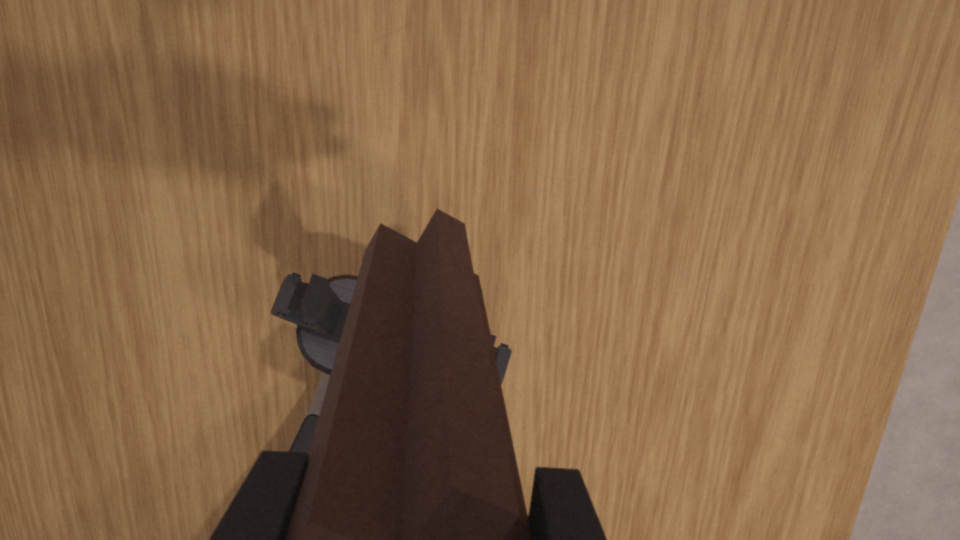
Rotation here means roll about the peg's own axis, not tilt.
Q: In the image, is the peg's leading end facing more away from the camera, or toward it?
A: Away
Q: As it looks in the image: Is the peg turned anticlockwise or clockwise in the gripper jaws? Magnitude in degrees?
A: Clockwise, 25°
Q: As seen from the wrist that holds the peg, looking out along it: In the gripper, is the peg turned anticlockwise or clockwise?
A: Clockwise
